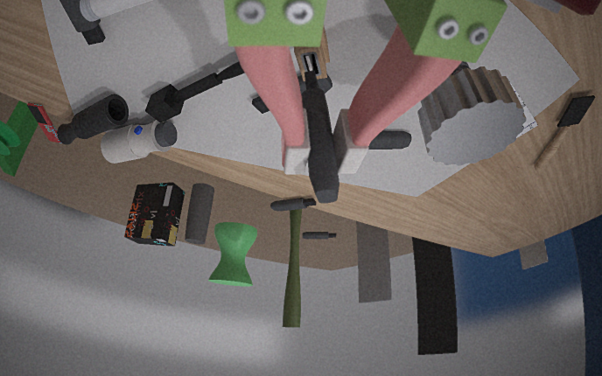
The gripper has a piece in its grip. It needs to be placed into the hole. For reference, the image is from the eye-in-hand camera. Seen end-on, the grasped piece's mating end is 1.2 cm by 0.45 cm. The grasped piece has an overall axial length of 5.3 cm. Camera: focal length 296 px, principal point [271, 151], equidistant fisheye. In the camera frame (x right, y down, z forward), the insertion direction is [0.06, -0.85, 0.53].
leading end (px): [312, 80]
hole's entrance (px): [311, 64]
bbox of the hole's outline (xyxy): [302, 53, 319, 75]
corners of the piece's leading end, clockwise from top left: [303, 71], [314, 69], [319, 88], [309, 90]
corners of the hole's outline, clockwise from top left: [302, 55], [313, 53], [319, 73], [308, 75]
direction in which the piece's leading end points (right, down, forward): [-0.02, -0.86, 0.51]
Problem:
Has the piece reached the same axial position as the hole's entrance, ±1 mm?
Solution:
no
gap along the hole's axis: 10.2 mm
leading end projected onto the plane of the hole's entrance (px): [311, 64]
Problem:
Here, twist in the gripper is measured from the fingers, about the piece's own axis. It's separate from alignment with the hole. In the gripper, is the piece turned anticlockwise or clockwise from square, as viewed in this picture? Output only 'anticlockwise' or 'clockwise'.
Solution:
anticlockwise
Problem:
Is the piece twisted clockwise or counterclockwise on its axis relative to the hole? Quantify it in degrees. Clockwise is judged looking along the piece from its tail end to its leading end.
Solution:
0 degrees
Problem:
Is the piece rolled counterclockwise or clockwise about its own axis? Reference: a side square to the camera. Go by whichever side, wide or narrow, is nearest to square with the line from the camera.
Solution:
counterclockwise
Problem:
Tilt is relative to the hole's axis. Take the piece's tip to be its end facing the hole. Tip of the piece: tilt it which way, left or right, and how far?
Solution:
4° to the right
